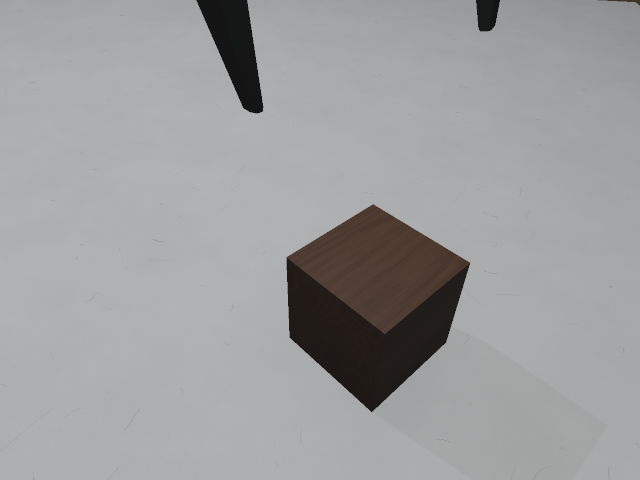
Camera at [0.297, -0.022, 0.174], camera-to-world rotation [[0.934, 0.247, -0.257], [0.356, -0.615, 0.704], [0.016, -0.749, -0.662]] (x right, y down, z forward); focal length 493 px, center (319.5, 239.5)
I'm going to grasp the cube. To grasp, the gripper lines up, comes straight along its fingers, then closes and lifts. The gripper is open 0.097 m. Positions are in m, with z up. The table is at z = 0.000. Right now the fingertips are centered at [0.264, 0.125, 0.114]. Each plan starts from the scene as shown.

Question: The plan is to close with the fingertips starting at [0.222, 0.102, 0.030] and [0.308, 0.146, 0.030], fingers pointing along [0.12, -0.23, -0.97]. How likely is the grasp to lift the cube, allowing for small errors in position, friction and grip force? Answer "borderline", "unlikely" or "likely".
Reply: unlikely

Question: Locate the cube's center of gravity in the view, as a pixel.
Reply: [372, 303]

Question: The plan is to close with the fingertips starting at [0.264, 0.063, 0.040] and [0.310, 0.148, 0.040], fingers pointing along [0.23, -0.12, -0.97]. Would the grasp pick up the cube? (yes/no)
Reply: yes

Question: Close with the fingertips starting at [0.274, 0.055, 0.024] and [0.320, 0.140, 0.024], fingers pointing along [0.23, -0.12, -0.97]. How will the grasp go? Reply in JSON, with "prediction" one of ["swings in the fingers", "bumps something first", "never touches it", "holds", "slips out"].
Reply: {"prediction": "holds"}

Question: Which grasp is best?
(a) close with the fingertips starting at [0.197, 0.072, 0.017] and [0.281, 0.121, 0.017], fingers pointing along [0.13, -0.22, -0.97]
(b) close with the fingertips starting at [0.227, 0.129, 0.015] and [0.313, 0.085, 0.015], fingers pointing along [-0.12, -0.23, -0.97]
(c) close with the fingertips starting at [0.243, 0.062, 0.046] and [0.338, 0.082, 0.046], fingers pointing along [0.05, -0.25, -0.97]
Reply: (b)
